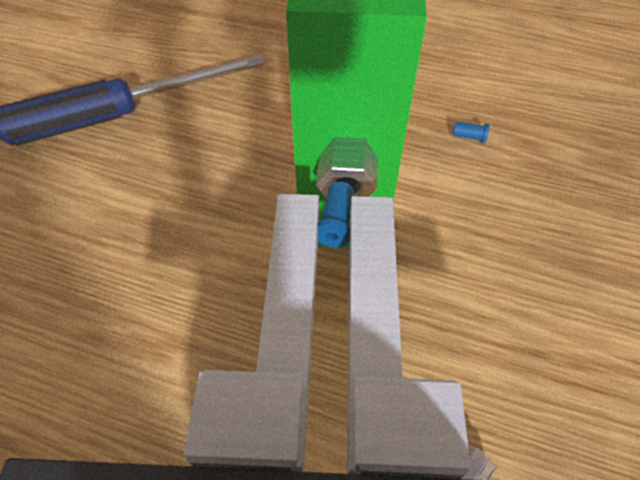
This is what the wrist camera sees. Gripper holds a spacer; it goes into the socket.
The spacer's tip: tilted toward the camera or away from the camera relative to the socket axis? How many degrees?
0°
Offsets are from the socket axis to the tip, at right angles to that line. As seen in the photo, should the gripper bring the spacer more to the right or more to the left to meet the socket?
It should bring it more to the right.
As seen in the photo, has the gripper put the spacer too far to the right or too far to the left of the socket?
It has put it too far to the left.
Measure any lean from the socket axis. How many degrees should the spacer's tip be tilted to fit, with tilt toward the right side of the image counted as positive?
-5°
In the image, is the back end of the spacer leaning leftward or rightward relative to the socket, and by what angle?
Leftward, 5°
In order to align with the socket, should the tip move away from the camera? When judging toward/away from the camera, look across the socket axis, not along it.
Yes
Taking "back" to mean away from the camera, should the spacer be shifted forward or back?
back
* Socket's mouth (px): [346, 188]
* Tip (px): [341, 190]
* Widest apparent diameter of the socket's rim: 27 px
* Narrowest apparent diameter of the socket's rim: 18 px
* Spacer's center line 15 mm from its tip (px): [333, 230]
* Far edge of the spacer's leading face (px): [340, 199]
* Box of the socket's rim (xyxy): [333, 178, 360, 196]
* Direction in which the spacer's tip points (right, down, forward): [0.17, -0.80, 0.57]
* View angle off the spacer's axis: 49°
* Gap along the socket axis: 3.9 mm
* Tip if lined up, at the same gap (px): [346, 197]
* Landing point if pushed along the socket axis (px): [341, 180]
